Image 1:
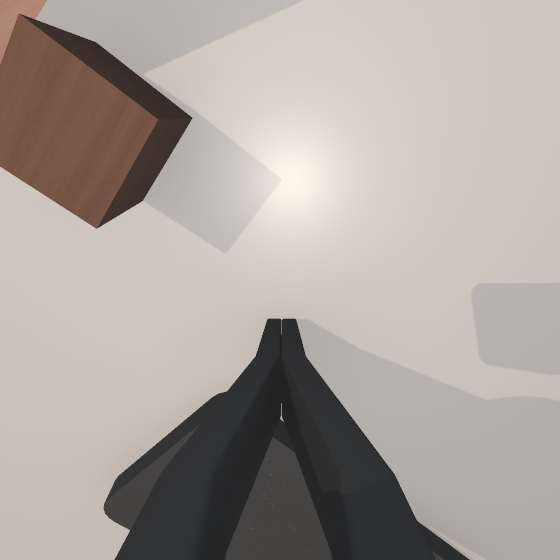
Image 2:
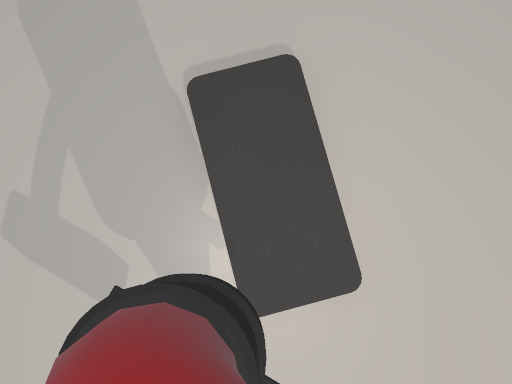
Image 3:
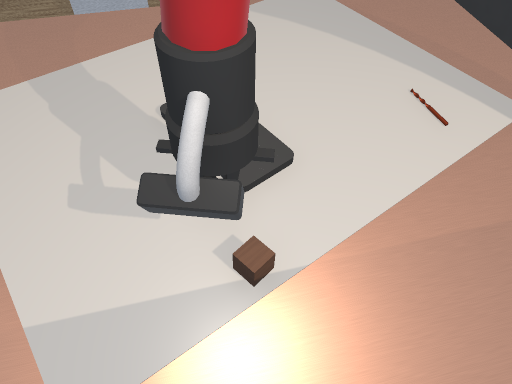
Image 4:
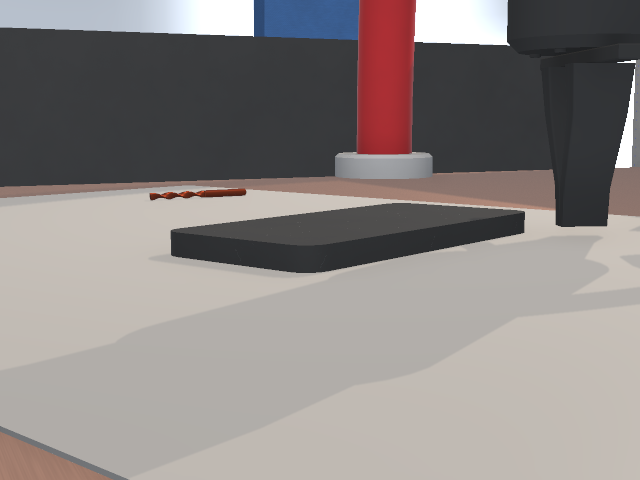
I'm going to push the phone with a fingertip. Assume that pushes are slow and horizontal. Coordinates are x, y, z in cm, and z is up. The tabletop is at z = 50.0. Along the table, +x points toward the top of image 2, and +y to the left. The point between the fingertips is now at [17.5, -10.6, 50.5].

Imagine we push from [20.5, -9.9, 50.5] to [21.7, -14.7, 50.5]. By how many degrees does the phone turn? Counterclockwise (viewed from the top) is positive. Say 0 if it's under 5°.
19
